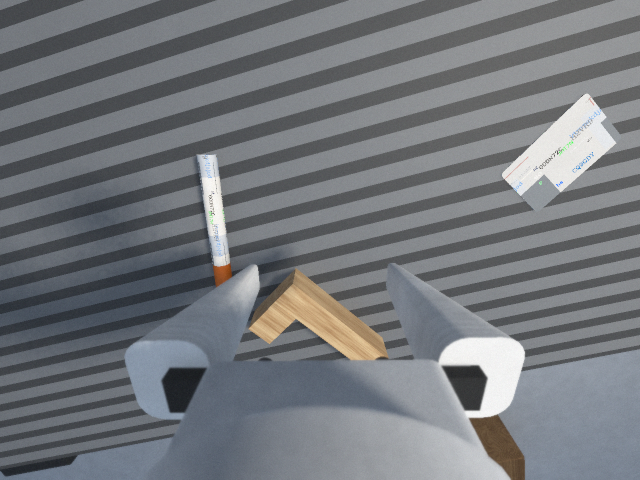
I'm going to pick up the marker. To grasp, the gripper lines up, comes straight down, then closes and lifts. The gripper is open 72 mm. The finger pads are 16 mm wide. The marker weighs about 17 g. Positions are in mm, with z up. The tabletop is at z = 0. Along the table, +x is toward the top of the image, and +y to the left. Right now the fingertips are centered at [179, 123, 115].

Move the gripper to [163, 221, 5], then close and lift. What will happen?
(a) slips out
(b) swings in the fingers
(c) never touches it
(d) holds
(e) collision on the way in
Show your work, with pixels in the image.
Open fingertips: [180, 238] and [256, 237]
Their height above the table: 5 mm
Way in: clear.
The fingers overlap it by 11 mm from their tips.
Width at the pads: 15 mm
Once gripped, the pads press on it head-on.
Weight: about 17 g
Center of mass: [217, 233], 5 mm horizontally from the middle of where it's gripped
The pads can hold that.
Answer: d

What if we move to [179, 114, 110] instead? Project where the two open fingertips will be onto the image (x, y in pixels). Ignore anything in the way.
[275, 273] and [400, 271]

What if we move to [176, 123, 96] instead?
[265, 268] and [380, 266]

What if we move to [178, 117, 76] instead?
[278, 252] and [382, 251]

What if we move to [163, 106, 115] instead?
[289, 302] and [413, 300]

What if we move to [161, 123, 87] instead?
[269, 282] and [375, 281]

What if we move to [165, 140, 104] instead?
[236, 290] and [353, 288]

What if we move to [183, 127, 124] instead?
[247, 278] and [383, 277]

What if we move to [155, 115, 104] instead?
[278, 303] and [393, 302]
